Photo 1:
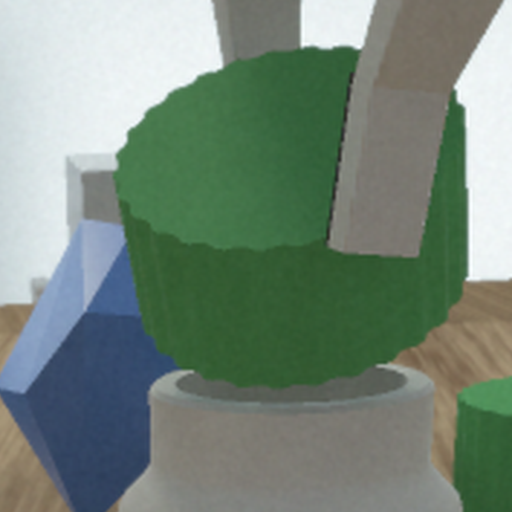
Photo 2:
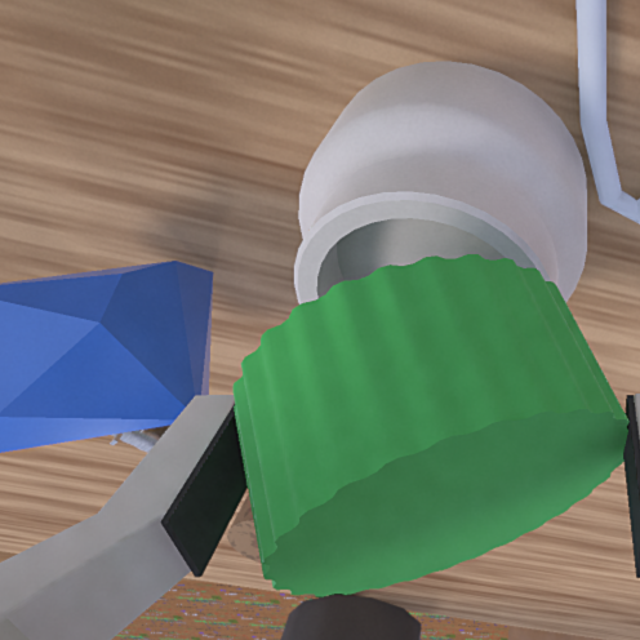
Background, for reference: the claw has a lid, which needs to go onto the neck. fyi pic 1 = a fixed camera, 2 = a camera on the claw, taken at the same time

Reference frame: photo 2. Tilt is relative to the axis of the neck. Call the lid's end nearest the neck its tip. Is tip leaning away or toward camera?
toward
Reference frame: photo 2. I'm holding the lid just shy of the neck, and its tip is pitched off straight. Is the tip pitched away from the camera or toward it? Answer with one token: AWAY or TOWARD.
TOWARD
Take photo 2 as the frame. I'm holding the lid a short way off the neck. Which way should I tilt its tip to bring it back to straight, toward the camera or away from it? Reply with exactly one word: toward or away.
away
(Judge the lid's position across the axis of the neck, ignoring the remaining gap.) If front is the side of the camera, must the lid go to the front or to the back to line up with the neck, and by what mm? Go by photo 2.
To the back, 1.5 mm.
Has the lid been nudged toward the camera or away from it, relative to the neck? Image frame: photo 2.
Toward it
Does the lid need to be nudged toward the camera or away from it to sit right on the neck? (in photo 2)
Away from it
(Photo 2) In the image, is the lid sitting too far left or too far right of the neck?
Right
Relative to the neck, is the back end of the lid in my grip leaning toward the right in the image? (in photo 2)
Yes
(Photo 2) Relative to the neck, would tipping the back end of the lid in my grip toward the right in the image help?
No
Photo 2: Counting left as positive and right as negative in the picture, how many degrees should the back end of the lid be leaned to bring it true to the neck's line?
28.8°
